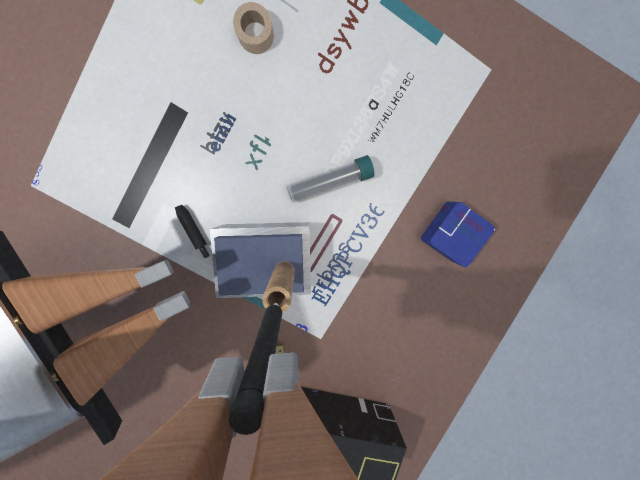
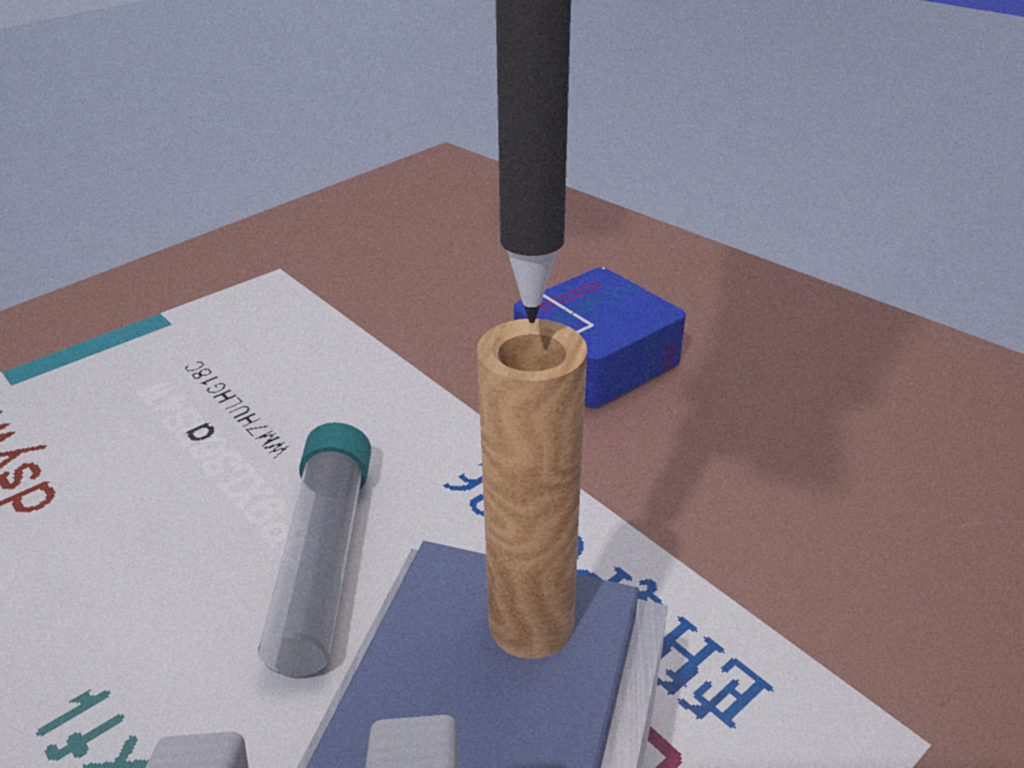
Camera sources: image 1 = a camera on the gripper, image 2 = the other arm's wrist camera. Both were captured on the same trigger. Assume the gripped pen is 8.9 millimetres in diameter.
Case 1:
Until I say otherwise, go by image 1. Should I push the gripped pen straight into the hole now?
Yes. It's lined up and straight, so push it straight in.
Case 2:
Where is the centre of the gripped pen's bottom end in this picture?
(276, 303)
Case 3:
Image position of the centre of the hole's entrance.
(276, 300)
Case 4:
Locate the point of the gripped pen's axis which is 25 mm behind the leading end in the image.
(271, 322)
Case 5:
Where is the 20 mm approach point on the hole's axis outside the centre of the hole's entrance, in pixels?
(273, 314)
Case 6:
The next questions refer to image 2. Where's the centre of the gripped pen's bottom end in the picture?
(531, 321)
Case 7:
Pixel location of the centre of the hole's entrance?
(531, 348)
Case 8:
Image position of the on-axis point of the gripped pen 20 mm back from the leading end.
(532, 195)
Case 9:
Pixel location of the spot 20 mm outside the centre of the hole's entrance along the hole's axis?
(532, 227)
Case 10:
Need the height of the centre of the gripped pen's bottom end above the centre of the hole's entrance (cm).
0.46
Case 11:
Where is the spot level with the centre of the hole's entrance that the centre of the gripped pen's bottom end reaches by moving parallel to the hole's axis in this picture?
(531, 347)
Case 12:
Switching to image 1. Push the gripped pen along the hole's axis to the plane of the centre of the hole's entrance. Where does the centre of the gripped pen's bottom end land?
(277, 300)
